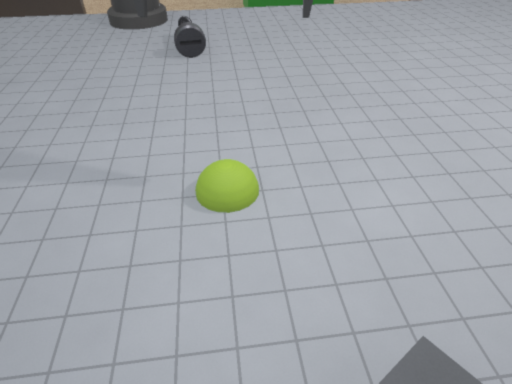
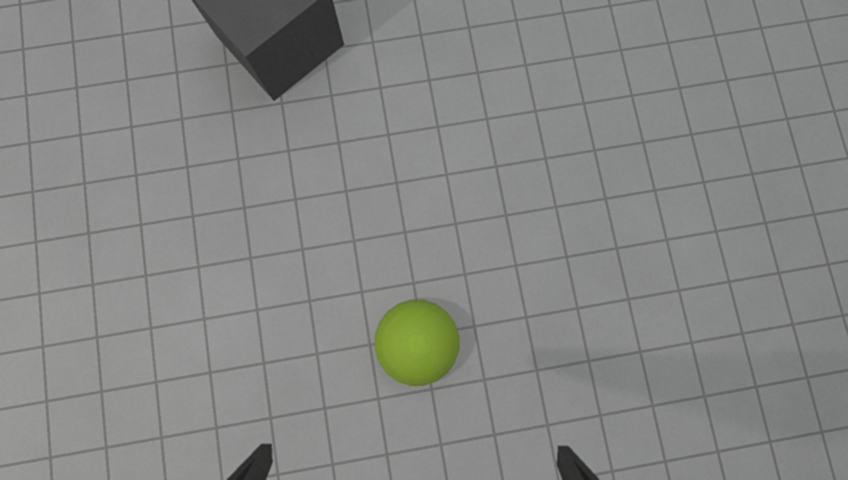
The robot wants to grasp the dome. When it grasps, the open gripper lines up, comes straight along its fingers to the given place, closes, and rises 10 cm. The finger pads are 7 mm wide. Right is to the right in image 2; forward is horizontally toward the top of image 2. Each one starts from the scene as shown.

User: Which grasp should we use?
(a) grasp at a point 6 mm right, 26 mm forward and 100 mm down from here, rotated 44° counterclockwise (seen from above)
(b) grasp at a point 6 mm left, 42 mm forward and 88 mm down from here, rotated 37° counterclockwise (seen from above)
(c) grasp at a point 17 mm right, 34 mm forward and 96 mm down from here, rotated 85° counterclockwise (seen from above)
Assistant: (a)
